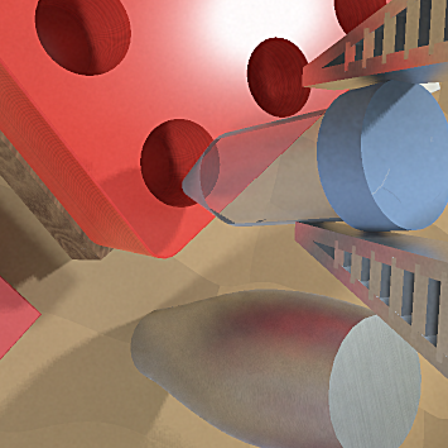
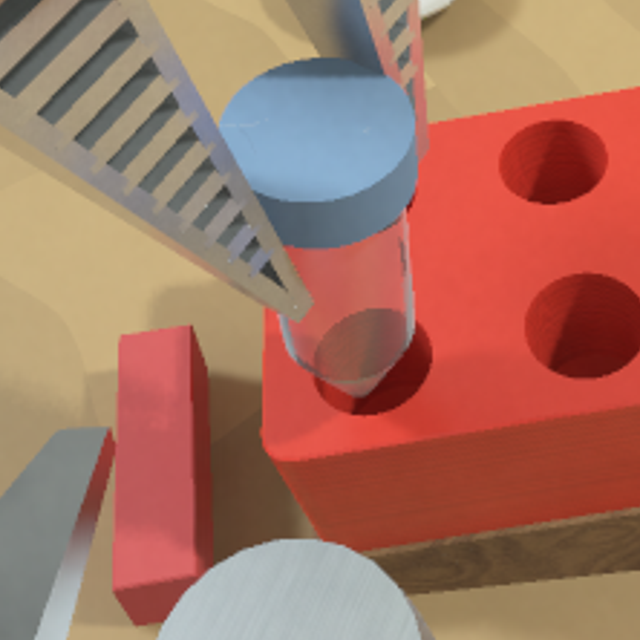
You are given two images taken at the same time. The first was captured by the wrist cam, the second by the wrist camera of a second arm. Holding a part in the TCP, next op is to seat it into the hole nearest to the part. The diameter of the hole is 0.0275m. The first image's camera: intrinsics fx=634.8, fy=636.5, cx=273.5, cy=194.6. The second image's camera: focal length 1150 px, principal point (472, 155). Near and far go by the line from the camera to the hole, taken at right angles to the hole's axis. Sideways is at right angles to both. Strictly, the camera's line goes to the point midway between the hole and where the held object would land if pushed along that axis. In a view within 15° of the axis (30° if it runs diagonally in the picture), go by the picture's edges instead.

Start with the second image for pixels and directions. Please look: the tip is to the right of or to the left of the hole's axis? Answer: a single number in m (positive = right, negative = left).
-0.0046
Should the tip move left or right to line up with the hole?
Right
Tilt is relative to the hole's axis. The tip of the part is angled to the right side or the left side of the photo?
It is angled to the left side.
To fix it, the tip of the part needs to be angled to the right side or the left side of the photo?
It needs to be angled to the right side.
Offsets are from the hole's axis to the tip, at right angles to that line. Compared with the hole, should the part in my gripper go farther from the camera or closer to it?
It should go farther from the camera.
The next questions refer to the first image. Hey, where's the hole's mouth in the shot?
(181, 163)
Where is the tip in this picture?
(191, 185)
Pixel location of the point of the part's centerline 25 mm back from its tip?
(241, 178)
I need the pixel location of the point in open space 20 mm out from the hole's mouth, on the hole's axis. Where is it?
(213, 161)
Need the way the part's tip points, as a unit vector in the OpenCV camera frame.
[-0.66, 0.07, 0.75]
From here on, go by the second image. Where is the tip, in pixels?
(358, 383)
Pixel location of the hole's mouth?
(371, 360)
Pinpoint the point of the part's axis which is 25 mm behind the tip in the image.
(348, 320)
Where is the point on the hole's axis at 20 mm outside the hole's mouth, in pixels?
(352, 311)
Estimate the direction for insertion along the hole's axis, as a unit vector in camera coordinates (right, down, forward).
[0.14, 0.64, 0.75]
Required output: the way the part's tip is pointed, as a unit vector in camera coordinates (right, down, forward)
[0.01, 0.66, 0.75]
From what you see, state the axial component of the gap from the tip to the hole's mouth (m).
0.0024
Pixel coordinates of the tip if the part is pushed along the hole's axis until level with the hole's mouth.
(361, 388)
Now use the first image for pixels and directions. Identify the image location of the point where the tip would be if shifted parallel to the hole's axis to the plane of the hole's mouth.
(187, 185)
